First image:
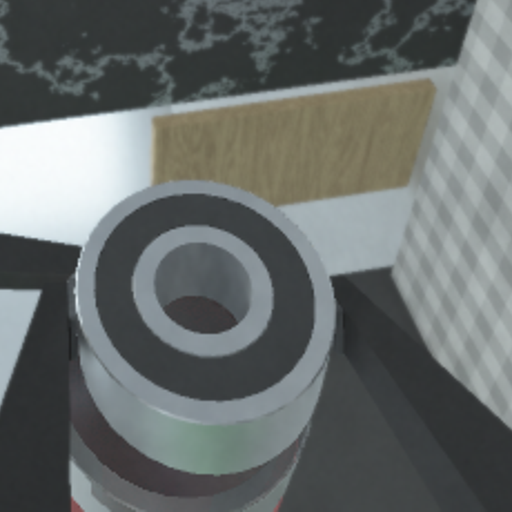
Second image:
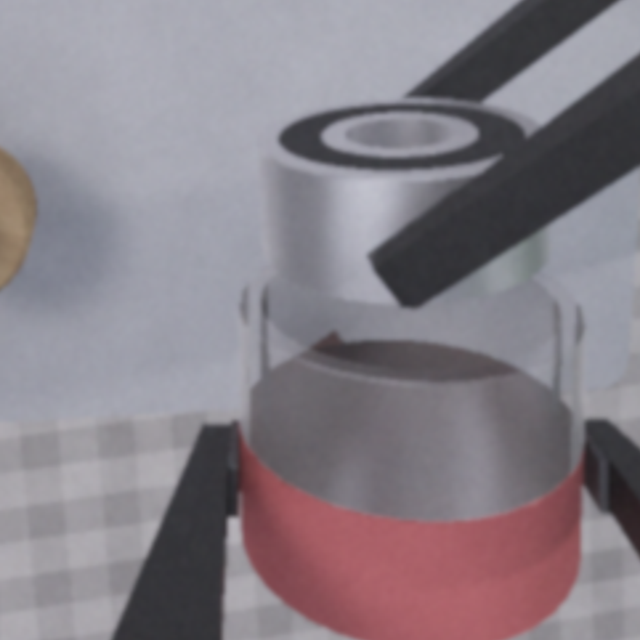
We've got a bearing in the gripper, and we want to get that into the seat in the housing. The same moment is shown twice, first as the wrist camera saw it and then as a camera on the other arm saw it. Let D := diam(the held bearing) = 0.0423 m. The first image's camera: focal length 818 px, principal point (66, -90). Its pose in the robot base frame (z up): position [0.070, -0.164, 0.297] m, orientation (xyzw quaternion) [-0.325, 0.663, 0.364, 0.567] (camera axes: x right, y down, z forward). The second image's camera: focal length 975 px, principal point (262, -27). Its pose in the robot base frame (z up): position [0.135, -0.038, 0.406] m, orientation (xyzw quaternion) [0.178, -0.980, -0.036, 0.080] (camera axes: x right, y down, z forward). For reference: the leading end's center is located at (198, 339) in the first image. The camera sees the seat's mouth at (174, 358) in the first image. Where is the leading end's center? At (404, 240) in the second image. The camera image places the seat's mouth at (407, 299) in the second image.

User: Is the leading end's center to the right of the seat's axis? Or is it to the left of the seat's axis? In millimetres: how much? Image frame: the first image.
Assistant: Right, 4 mm
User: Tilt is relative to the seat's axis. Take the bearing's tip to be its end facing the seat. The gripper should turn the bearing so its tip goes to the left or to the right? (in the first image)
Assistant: So the tip goes to the left.
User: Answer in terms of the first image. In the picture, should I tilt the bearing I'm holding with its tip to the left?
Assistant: Yes
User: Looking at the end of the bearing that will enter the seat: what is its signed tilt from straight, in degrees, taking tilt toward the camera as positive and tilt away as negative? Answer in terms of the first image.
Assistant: 2°
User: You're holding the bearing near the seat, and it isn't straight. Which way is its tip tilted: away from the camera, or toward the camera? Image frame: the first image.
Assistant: toward
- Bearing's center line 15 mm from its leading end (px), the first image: (202, 291)
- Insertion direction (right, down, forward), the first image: [0.01, 0.80, 0.61]
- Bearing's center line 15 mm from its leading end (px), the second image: (399, 142)
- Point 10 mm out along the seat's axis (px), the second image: (407, 232)
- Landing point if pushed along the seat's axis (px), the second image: (403, 288)
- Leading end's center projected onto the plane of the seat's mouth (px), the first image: (194, 358)
